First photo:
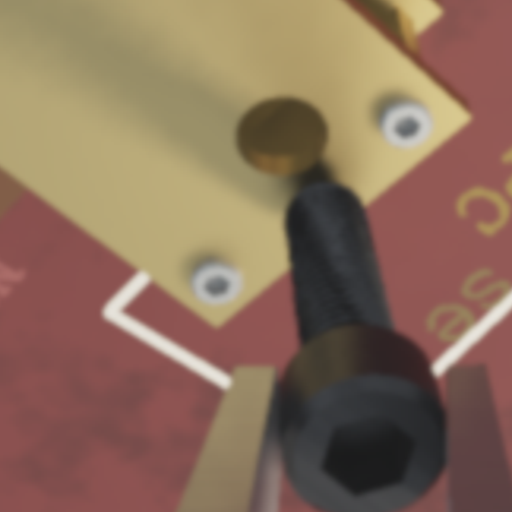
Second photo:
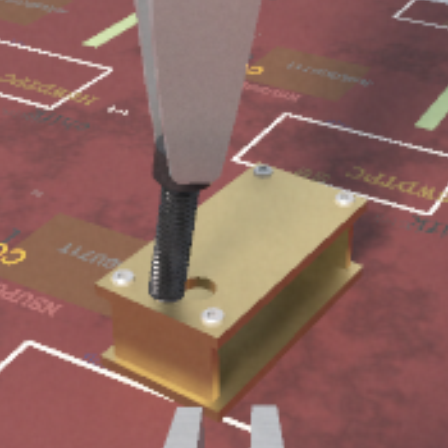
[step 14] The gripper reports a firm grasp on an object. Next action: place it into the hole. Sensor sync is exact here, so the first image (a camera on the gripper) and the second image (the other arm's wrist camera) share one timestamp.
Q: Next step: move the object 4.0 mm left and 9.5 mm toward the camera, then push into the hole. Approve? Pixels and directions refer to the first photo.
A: Not yet. Swing the object's rear end 8° away from the camera, pivoting on its leading end. Then make that move, and guide it straight in.
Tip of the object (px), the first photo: (325, 217)
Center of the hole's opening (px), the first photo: (282, 136)
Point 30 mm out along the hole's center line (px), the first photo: (296, 300)
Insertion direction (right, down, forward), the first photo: [-0.13, -0.46, 0.88]
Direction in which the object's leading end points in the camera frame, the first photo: [-0.15, -0.33, 0.93]
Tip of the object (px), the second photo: (166, 293)
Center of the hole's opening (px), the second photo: (197, 288)
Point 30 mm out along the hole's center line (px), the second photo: (195, 196)
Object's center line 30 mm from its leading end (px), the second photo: (179, 198)
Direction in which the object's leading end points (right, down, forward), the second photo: [-0.16, 0.86, 0.48]
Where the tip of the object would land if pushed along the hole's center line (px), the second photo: (166, 303)
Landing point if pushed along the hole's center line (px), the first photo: (323, 200)
